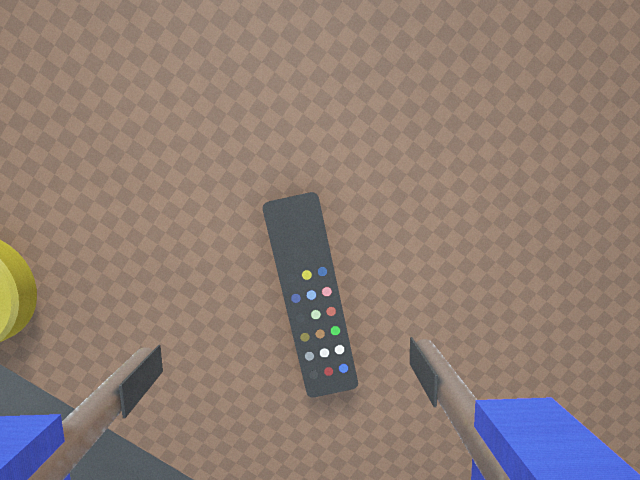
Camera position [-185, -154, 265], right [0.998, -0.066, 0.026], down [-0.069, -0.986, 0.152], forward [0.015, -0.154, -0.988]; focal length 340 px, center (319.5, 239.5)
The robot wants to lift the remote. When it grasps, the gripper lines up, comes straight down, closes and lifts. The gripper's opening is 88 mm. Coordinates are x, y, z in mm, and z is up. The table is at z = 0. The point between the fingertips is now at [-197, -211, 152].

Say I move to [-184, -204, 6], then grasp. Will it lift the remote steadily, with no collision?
Yes.
